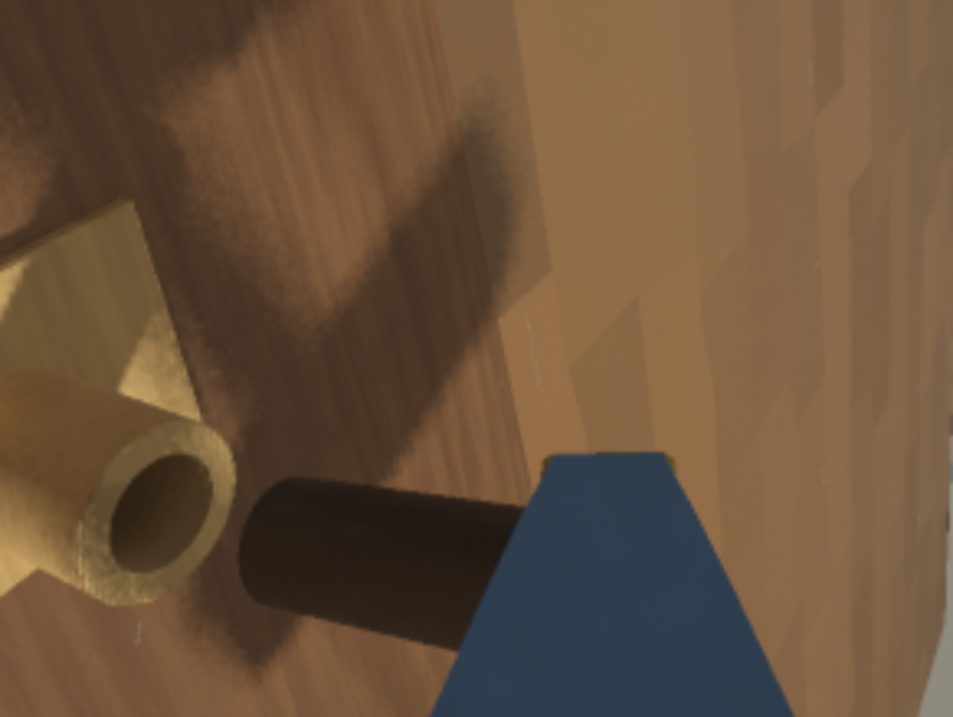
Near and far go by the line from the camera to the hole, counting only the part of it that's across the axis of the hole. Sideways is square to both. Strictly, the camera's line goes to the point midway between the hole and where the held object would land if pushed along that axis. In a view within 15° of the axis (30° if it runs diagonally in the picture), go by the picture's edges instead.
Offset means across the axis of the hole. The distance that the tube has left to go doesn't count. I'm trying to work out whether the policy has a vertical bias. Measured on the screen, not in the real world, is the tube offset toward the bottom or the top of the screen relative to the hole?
Top
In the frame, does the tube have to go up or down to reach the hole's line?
It has to go down in the frame.
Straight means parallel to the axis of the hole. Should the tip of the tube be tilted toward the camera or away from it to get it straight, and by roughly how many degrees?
Toward the camera, 8°
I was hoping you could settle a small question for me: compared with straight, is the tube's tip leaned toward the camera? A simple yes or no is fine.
No
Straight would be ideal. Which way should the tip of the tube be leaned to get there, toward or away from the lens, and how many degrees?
Toward the lens, 8°
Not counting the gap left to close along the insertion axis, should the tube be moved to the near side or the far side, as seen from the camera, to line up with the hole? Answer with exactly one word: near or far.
near
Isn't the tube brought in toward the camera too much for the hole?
No
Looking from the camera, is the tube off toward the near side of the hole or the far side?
Far side
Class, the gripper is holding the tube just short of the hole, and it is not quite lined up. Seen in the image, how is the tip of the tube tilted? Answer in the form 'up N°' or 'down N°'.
down 8°
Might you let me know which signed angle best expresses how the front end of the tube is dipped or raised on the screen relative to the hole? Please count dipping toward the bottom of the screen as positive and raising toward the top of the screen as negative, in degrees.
+8°
